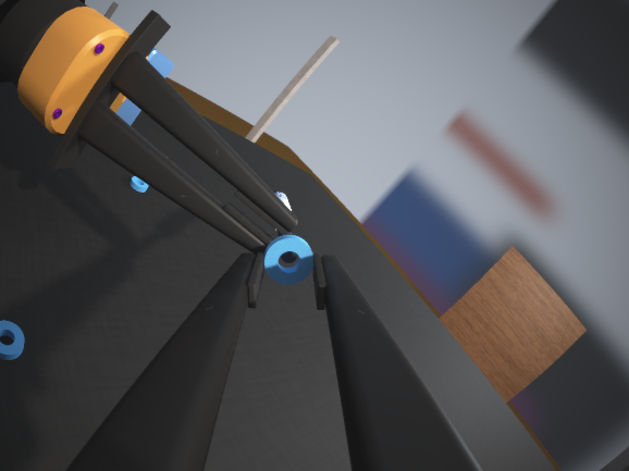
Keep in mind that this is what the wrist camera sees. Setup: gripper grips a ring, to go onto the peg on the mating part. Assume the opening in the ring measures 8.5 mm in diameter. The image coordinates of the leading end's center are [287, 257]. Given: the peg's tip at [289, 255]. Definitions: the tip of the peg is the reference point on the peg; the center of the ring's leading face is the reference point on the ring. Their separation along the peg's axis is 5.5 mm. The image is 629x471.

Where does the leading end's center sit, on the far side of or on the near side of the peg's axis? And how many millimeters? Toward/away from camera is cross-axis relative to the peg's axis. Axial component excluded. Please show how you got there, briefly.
Leading end at [287, 257], peg at [289, 255]
Gap along the axis ≈ 5.5 mm
Pushed straight on, it lands at [287, 252]
Its miss has a component of 3.0 px to the near side
Scale that way ≈ 2.37 px/mm
Offset = 3.0 / 2.37 = 1.3 mm
Answer: Near side, 1.3 mm
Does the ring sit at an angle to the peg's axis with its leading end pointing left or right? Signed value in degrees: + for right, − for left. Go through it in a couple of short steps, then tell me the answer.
Leading end at [287, 257]
10 mm back along its center line: [290, 266]
If it were straight, that would be at [289, 267]
The difference has a component of 1.1 px right
At about 2.82 px/mm, that's 1.1 / 2.82 = 0.4 mm
Its rear end leans asin(0.4 / 10) = 2° that way, so its leading end points left
Answer: -2
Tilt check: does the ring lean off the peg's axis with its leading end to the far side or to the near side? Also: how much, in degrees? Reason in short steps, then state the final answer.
If it were straight, the ring would be seen about 20° from end-on
It's seen about 20° from end-on
Its rear end leans 20 - 20 = 0°
Answer: 0°
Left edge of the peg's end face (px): [281, 257]
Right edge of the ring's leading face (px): [311, 252]
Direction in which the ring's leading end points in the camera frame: [-0.14, -0.29, 0.95]
